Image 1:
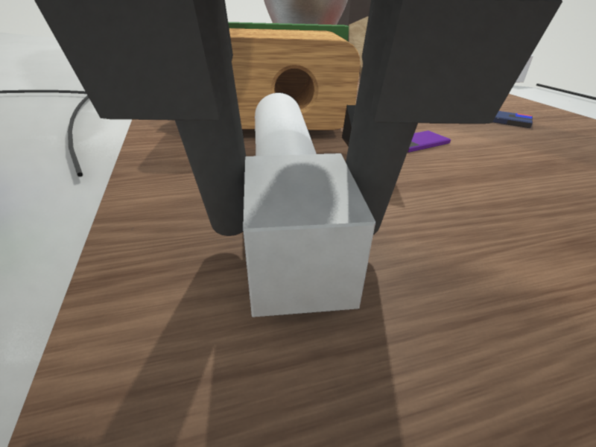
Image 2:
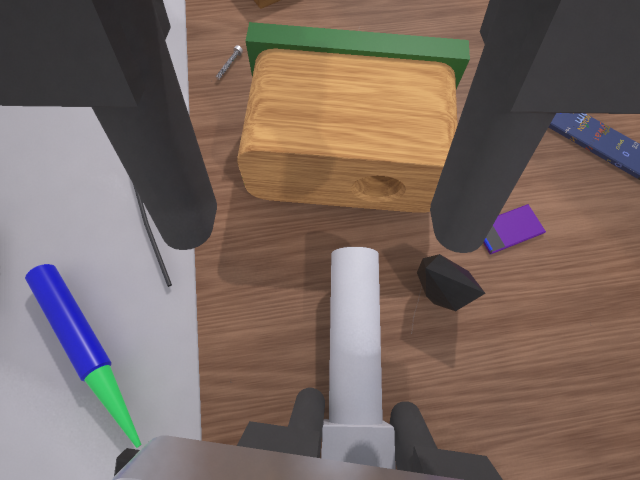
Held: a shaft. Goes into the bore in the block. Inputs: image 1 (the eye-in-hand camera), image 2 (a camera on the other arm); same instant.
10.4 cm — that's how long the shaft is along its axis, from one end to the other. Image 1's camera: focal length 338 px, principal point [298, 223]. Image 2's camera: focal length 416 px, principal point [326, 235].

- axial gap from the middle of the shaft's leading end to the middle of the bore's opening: 31.7 mm
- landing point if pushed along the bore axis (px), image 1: [277, 100]
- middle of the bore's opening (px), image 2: [378, 189]
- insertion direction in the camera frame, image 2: [0.08, -0.92, 0.38]
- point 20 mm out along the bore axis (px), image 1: [296, 100]
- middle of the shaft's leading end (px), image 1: [278, 116]
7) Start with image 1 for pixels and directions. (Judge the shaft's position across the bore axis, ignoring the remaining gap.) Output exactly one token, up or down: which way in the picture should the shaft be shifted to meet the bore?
up
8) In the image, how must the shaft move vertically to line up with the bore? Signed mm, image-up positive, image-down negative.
+4.6 mm
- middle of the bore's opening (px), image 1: [294, 91]
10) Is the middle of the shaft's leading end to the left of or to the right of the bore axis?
left
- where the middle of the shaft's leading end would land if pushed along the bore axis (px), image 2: [358, 193]
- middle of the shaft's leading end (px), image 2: [354, 254]
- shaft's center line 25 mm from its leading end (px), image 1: [282, 137]
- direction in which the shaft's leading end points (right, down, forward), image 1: [-0.11, -0.59, 0.80]
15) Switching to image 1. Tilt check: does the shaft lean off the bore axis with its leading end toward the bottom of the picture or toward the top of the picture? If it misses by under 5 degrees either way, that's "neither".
neither
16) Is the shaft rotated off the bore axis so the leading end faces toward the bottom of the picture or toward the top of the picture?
up
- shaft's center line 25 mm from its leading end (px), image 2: [355, 308]
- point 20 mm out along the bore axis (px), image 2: [376, 228]
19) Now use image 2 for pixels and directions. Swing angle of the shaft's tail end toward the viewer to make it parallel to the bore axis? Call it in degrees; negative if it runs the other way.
3
